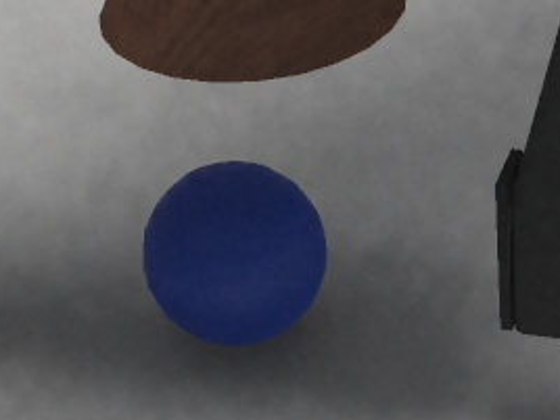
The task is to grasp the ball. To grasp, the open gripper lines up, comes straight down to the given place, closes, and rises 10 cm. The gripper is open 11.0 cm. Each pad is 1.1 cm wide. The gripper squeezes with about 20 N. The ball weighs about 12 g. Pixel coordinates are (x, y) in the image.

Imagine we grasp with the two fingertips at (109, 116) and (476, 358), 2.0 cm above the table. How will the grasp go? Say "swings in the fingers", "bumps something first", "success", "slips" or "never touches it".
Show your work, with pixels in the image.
Way in: clear.
The fingers overlap it by 1.4 cm from their tips.
Width at the pads: 3.1 cm
Once gripped, the pads press on it about 20° from head-on.
Weight: about 12 g
Center of mass: (235, 253), 0.8 cm horizontally from the middle of where it's gripped
The pads can hold that.
Answer: success
